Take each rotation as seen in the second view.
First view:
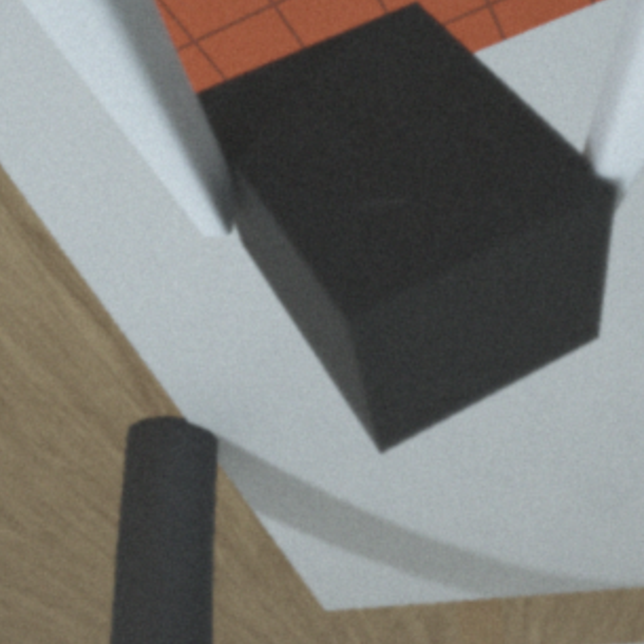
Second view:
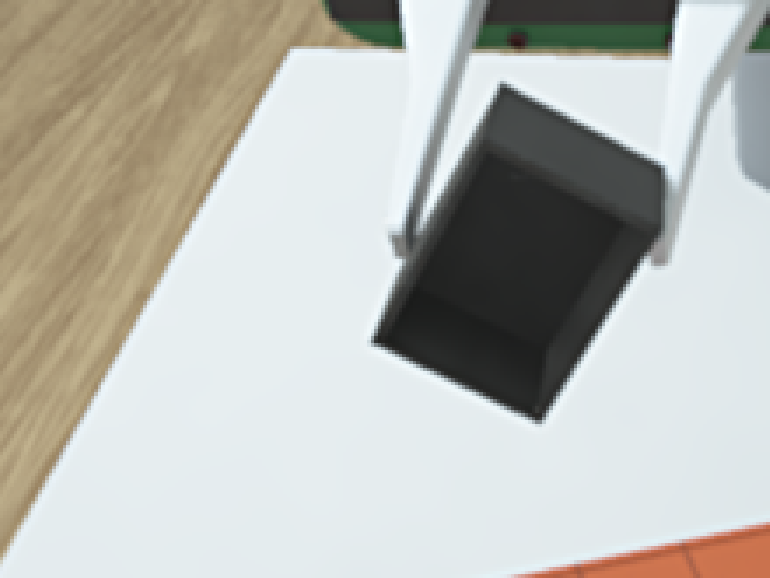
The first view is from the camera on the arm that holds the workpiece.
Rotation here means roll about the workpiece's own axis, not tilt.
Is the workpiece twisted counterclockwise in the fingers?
No

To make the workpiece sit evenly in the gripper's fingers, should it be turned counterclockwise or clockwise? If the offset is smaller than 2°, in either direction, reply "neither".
Counterclockwise
